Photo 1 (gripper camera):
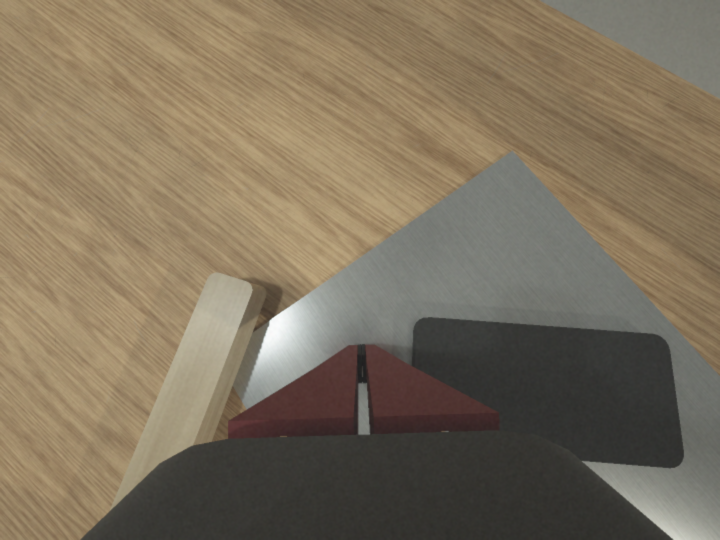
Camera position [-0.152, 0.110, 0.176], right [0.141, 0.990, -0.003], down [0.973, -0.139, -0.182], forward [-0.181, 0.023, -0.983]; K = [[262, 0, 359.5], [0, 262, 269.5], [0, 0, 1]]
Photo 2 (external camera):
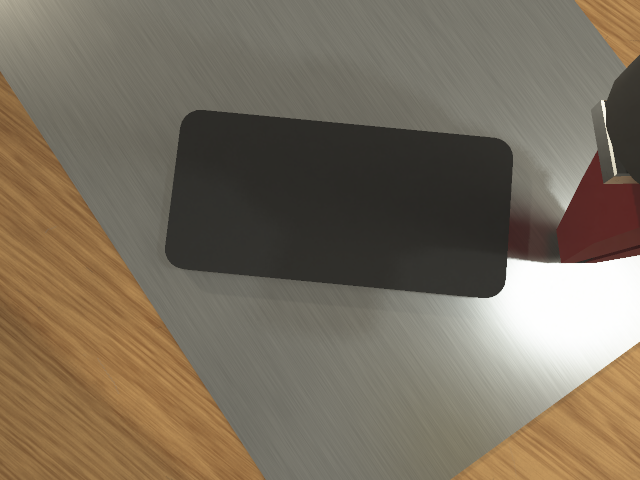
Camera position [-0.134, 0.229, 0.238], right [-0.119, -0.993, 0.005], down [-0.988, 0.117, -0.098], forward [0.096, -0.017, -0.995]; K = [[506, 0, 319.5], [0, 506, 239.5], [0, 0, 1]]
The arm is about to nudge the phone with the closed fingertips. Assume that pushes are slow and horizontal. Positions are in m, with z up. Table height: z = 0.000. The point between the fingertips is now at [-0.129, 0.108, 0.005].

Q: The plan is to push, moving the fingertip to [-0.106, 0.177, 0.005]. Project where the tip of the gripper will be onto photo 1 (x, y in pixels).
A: [478, 378]

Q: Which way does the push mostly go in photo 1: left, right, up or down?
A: right

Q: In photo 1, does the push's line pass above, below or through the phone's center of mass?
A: Through it

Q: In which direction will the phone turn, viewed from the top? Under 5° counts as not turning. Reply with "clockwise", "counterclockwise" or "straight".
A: straight

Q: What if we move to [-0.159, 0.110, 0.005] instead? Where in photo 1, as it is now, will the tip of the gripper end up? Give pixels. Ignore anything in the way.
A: [358, 307]

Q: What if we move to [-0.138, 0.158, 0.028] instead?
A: [450, 332]
